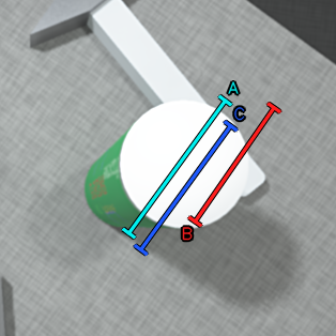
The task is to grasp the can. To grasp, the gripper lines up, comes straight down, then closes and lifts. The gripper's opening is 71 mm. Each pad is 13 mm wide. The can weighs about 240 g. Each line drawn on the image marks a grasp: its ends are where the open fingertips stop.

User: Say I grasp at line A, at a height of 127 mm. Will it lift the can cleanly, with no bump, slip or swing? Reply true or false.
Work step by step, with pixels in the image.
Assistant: Open fingertips: [128, 233] and [225, 100]
Way in: clear.
The fingers overlap it by 7 mm from their tips.
Width at the pads: 52 mm
Once gripped, the pads press on it head-on.
Weight: about 240 g
Center of mass: [145, 179], 1 mm horizontally from the middle of where it's gripped
The pads can hold that.
Answer: true
